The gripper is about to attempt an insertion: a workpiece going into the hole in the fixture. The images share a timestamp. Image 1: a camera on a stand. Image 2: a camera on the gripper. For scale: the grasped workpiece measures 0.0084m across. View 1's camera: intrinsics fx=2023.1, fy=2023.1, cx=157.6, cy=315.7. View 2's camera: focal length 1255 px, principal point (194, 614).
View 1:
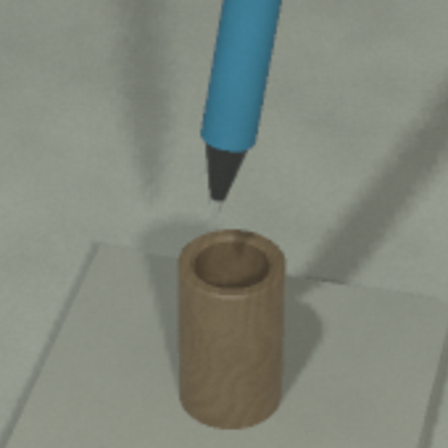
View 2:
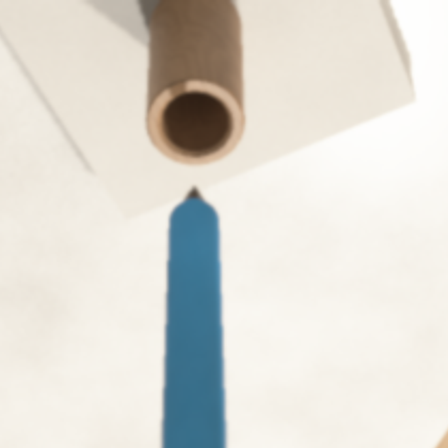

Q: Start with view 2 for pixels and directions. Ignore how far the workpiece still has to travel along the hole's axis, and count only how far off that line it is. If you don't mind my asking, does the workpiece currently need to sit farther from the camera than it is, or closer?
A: closer
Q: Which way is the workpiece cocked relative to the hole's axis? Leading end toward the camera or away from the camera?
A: Away
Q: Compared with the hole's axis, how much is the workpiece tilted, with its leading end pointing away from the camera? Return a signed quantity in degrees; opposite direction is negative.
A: +13
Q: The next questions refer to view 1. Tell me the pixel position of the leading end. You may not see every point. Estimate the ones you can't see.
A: (214, 216)
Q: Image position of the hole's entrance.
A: (231, 261)
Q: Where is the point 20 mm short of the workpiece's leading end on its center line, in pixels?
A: (234, 99)
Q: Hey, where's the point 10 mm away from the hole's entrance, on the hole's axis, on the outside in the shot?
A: (232, 212)
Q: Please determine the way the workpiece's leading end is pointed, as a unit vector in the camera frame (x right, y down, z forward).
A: [-0.14, 0.85, 0.52]
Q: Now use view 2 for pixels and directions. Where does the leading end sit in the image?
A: (194, 187)
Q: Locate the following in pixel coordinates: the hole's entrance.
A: (195, 124)
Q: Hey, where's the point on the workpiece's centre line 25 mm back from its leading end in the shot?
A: (194, 256)
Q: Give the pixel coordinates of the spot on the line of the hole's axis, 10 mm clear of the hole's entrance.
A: (195, 160)
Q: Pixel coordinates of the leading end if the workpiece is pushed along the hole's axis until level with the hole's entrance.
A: (194, 145)
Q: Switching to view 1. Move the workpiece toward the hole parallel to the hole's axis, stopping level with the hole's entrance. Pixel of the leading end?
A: (213, 274)
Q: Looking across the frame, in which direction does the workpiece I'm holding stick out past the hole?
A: To the left.
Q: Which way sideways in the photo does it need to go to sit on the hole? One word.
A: right
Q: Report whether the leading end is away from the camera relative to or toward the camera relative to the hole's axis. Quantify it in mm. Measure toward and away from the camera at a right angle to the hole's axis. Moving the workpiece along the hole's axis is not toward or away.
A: 3 mm toward
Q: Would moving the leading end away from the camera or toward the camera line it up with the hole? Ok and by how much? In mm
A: 3 mm away
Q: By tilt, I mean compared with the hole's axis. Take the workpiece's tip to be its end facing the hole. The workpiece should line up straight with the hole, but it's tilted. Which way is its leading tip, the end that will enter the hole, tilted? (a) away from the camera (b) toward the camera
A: b
